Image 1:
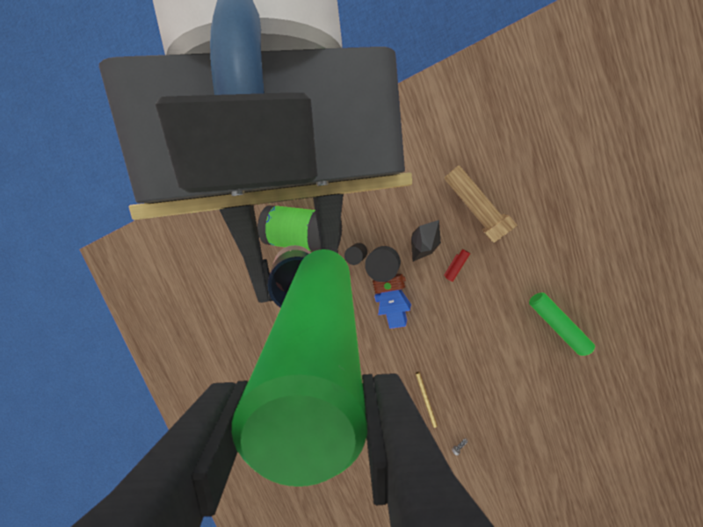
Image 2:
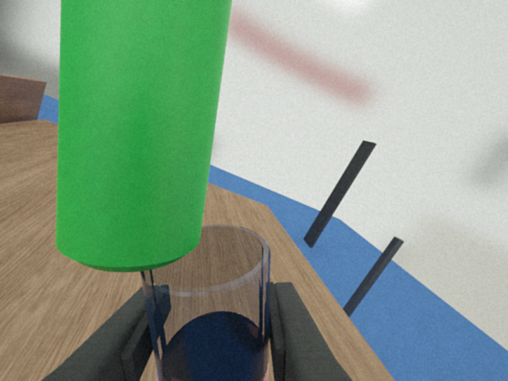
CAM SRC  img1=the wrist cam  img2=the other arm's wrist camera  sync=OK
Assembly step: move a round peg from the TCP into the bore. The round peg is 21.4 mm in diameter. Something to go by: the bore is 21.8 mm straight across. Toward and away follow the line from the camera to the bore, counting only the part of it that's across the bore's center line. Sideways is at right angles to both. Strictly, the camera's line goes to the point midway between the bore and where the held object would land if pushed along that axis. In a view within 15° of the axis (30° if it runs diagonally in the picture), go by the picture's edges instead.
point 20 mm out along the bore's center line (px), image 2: [201, 147]
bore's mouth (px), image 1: [297, 285]
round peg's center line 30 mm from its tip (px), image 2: [152, 63]
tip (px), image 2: [136, 245]
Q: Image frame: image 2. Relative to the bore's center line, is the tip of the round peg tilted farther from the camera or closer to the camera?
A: closer
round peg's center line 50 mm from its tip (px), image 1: [315, 330]
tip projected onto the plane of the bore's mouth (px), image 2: [139, 262]
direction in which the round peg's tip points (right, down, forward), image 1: [-0.04, -0.27, 0.96]
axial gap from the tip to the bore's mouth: 3 mm
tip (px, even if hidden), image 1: [324, 273]
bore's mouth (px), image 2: [208, 249]
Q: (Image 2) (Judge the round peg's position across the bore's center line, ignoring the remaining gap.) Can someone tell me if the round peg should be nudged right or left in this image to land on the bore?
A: It should be nudged right.
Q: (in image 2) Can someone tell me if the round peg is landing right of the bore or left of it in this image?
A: It's landing left of it.
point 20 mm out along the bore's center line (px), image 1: [299, 297]
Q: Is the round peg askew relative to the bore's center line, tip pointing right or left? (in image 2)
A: left
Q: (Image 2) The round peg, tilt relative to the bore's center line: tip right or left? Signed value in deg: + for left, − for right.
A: 11.5
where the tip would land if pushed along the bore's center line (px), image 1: [323, 271]
